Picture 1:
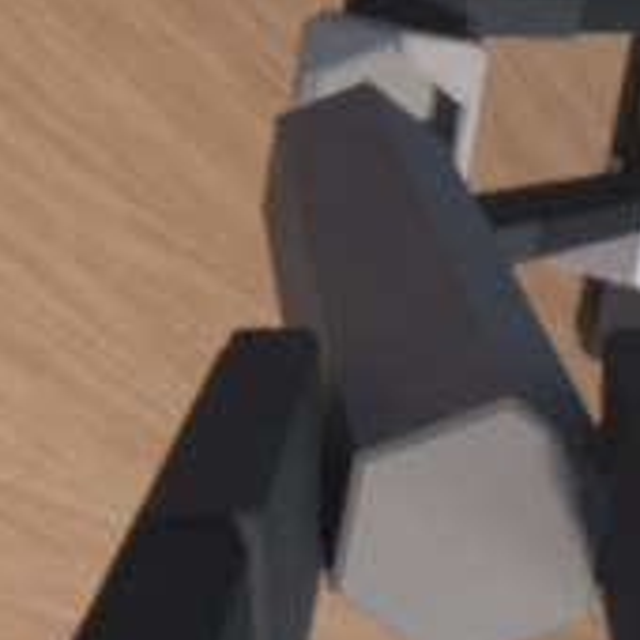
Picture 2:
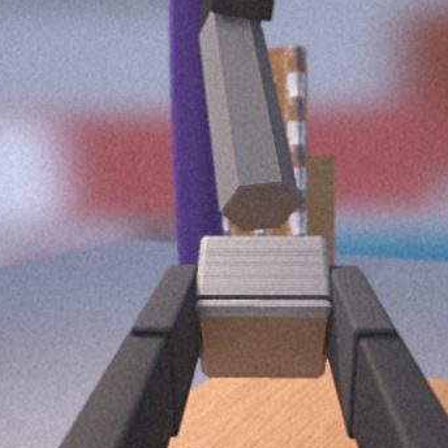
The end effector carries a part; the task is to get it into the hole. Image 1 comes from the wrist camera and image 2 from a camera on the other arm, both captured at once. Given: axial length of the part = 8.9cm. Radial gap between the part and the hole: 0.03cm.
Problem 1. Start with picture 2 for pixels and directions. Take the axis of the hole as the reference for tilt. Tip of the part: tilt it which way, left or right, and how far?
8° to the left

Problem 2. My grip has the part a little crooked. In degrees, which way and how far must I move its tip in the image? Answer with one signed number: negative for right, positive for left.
8°

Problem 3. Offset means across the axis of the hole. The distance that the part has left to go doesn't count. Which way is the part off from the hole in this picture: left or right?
left

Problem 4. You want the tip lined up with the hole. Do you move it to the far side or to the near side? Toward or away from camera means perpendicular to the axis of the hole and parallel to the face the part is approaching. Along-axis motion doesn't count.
Near side

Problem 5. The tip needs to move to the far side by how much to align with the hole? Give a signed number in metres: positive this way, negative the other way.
-0.0022

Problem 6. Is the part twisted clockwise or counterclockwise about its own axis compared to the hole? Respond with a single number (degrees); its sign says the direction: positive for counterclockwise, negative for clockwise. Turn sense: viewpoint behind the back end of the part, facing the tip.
-1

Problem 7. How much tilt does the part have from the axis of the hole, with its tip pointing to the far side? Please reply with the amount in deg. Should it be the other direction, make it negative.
11
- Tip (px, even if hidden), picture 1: [351, 172]
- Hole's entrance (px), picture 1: [379, 137]
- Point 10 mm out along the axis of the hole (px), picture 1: [376, 147]
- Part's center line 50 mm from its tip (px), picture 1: [406, 334]
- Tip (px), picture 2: [261, 209]
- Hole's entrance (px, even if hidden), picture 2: [263, 273]
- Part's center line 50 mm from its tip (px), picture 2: [242, 98]
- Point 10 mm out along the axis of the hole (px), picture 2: [263, 247]
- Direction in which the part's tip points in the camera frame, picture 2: [0.12, 0.85, -0.52]
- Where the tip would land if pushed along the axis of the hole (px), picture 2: [260, 279]
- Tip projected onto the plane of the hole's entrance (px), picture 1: [363, 140]
